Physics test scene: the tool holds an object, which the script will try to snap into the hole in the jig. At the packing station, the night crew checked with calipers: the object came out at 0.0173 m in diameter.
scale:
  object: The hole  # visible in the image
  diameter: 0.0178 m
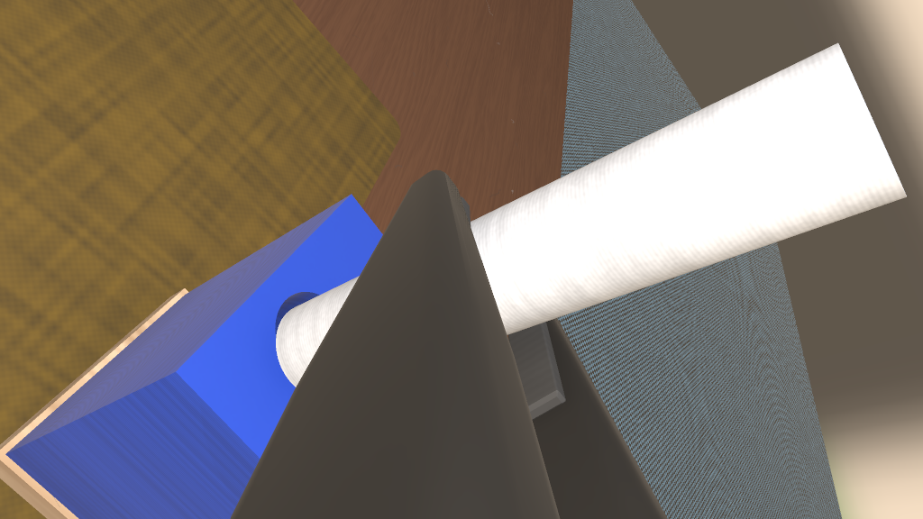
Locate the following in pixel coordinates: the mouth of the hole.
(314, 336)
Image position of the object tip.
(316, 350)
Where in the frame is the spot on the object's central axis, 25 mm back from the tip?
(416, 308)
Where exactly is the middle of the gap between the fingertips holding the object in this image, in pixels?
(487, 258)
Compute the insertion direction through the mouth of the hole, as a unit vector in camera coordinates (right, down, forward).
[-0.75, 0.34, 0.56]
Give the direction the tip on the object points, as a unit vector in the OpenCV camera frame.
[-0.76, 0.34, 0.56]
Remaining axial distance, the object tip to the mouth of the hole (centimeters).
0.44 cm
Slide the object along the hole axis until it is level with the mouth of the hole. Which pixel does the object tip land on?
(301, 356)
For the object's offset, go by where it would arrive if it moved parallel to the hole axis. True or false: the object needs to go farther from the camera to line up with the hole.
True
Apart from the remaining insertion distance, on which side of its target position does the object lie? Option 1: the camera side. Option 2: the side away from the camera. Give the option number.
1
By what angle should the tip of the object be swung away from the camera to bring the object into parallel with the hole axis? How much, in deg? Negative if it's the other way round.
0
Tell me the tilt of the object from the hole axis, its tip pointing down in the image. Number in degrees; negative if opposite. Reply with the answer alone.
0
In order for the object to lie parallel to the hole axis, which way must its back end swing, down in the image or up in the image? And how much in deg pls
0 degrees
